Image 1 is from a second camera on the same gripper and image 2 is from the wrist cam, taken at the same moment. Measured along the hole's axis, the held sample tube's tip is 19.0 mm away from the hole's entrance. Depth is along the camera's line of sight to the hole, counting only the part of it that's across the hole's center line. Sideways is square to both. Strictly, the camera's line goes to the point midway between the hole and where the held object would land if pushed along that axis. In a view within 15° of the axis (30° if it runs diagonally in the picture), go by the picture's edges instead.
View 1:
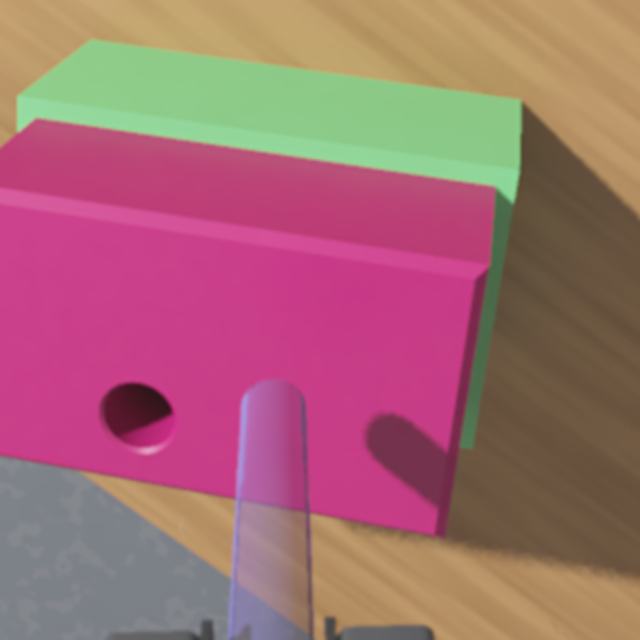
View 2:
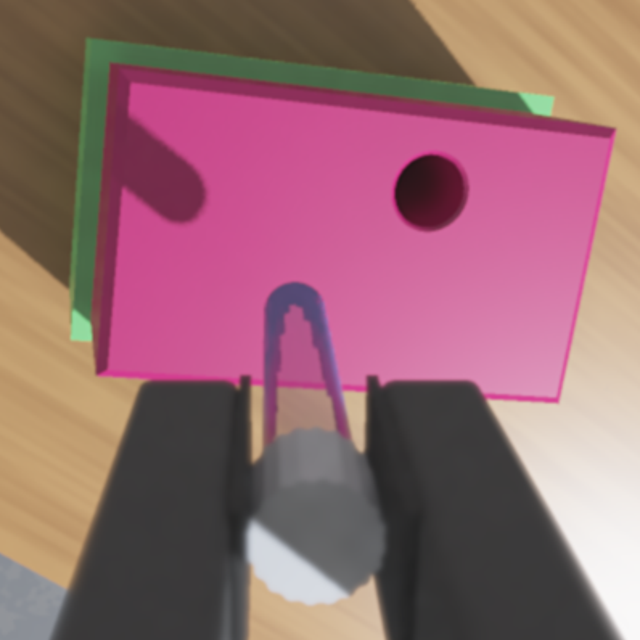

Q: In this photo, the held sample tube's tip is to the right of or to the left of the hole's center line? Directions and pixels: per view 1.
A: Right
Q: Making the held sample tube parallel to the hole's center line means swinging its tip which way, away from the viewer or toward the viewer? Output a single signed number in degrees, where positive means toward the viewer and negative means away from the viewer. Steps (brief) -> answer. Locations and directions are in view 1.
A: Tip at (274, 404)
50 mm back along its center line: (271, 616)
If it were straight, that would be at (196, 615)
The difference has a component of 26.4 px toward the viewer
At about 6.68 px/mm, that's 26.4 / 6.68 = 4.0 mm
Its tail end leans asin(4.0 / 50) = 5° that way, so its tip points away from the viewer
=> 5
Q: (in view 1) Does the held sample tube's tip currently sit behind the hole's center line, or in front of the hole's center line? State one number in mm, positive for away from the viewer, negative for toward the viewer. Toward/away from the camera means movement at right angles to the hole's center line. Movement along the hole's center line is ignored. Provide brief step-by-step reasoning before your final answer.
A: View 1: tip at (274, 404), hole at (137, 417)
View 2: tip at (294, 310), hole at (430, 191)
Let g be the gap along the axis, d the offset away from view 1's camera, and s the offset to the right in view 1
s ≈ 19.6 mm
In view 1 it looks -11.7 mm out along the axis: 0.57 g + 0.82 d - 0.06 s = -11.7
In view 2 it looks 25.9 mm across the axis (down is positive): -1.0 d - 0.01 s = 25.9
Solving: g = 19.1 mm, d = -26.1 mm
=> -26.1
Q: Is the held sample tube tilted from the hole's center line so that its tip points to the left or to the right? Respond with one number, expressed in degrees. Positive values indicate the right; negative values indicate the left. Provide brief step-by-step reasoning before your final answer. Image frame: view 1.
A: Tip at (274, 404)
50 mm back along its center line: (271, 616)
If it were straight, that would be at (196, 615)
The difference has a component of 67.7 px to the right
At about 8.36 px/mm, that's 67.7 / 8.36 = 8.1 mm
Its tail end leans asin(8.1 / 50) = 9° that way, so its tip points to the left
=> -9
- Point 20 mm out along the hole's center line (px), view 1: (103, 481)
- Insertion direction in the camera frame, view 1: [0.17, -0.34, 0.93]
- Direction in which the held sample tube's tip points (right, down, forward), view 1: [-0.01, -0.33, 0.94]
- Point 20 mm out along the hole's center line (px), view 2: (470, 209)
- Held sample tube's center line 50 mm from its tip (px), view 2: (304, 417)
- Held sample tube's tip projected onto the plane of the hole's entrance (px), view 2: (273, 284)
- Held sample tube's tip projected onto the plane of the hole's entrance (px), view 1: (294, 348)
